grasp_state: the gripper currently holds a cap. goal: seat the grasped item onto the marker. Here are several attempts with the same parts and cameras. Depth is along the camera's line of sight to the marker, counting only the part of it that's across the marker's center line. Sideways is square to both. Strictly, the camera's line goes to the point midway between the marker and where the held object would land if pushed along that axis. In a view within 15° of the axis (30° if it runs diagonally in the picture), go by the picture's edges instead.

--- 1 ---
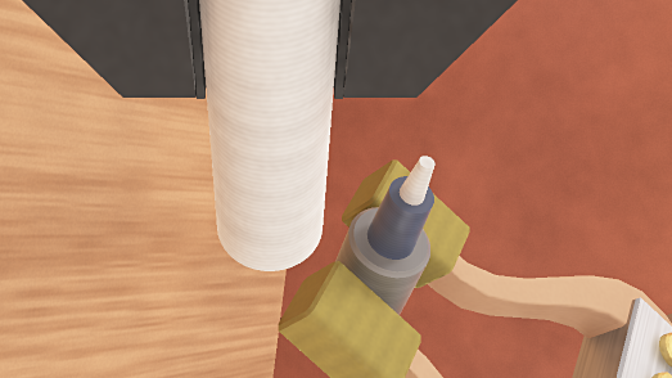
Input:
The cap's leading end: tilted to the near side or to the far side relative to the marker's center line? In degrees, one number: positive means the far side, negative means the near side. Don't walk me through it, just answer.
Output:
+7
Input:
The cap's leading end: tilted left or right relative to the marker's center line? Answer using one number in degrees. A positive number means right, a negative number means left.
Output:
+8
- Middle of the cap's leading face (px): (269, 225)
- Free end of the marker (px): (427, 162)
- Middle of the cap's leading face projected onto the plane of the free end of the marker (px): (265, 239)
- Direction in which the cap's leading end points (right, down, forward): [0.00, 0.66, 0.75]

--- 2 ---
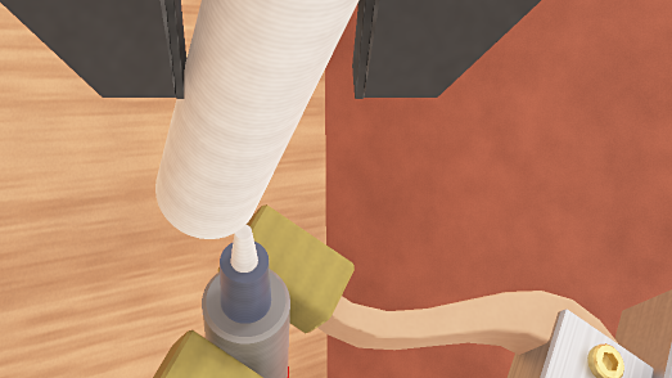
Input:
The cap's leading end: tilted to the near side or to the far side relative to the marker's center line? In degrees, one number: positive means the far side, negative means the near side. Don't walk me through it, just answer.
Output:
+11
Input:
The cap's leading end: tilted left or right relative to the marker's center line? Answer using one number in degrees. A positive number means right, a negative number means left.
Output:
-11
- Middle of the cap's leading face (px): (206, 191)
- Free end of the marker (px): (243, 231)
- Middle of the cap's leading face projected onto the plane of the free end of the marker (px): (210, 229)
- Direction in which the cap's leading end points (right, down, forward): [-0.21, 0.51, 0.83]

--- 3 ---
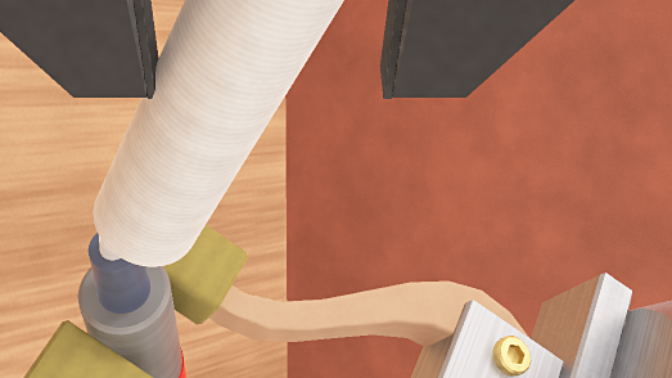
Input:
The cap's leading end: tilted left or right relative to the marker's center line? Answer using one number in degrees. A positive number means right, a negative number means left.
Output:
-21
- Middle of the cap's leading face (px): (145, 220)
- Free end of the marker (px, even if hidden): (106, 216)
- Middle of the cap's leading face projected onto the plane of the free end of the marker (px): (148, 237)
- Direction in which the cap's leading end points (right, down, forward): [-0.37, 0.63, 0.69]

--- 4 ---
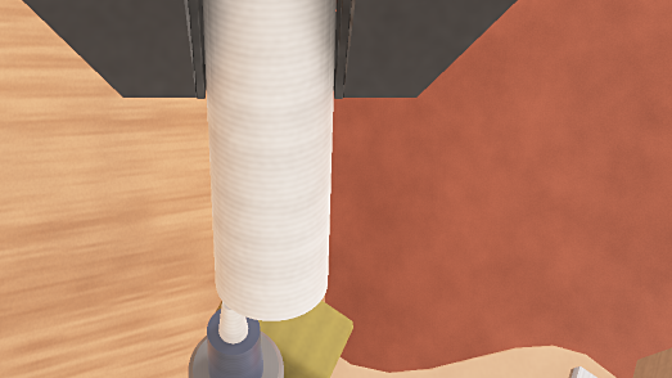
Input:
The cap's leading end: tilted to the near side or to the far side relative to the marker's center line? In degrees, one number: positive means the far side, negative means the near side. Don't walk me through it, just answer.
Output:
-19
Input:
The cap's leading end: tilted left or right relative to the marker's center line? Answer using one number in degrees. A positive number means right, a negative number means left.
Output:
0
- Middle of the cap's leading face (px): (271, 282)
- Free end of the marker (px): (231, 301)
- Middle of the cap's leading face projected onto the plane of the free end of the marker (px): (271, 307)
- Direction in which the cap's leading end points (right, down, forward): [0.01, 0.87, 0.50]

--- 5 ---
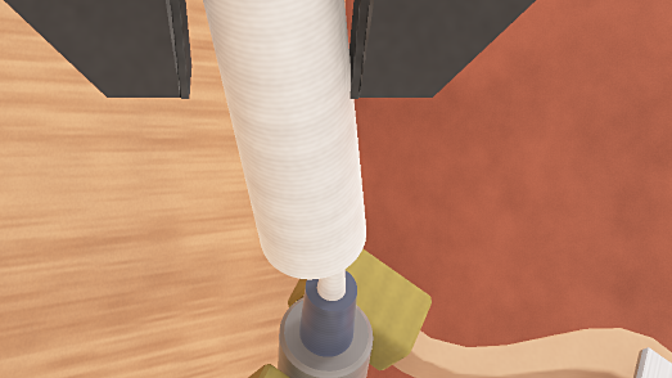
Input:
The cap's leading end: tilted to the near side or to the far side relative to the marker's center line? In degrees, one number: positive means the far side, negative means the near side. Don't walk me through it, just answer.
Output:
+1
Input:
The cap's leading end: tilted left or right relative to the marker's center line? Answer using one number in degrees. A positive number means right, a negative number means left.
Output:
+8
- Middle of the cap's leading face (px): (313, 234)
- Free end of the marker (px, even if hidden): (335, 255)
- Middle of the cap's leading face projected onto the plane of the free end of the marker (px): (311, 254)
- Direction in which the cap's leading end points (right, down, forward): [0.13, 0.70, 0.71]

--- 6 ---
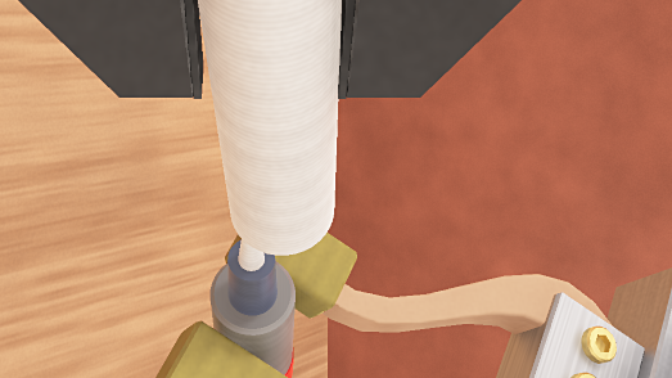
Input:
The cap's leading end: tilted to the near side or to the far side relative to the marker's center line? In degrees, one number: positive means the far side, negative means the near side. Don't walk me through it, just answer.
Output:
+1
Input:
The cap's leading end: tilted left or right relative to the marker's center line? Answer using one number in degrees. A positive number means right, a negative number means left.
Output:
+2
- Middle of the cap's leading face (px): (282, 208)
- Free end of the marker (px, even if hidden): (250, 234)
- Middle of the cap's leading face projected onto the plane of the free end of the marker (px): (281, 252)
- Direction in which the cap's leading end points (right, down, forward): [0.04, 0.59, 0.80]

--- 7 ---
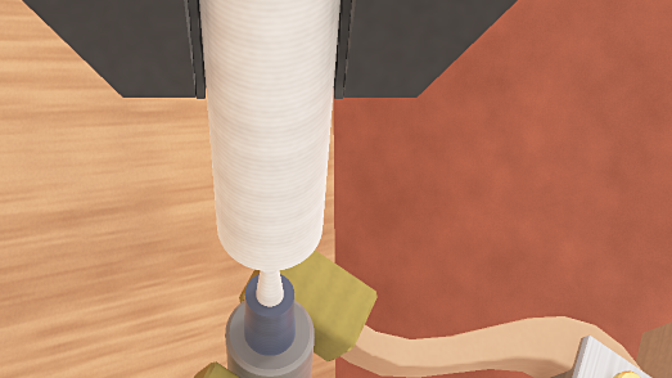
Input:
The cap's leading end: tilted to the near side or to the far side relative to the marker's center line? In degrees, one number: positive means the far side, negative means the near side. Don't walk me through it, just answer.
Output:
0
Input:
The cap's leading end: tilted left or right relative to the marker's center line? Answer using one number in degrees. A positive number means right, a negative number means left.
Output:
0
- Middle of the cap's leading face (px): (269, 225)
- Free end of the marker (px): (269, 266)
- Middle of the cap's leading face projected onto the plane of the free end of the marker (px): (269, 266)
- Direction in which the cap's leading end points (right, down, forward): [0.00, 0.66, 0.75]

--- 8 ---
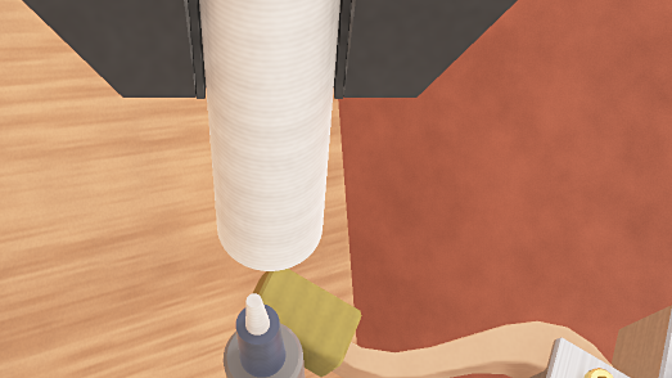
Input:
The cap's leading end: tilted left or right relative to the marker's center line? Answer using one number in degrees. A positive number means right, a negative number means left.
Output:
-4
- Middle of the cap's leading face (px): (269, 225)
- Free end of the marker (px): (253, 300)
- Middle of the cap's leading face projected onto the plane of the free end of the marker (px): (281, 326)
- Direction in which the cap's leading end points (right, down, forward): [0.00, 0.66, 0.75]
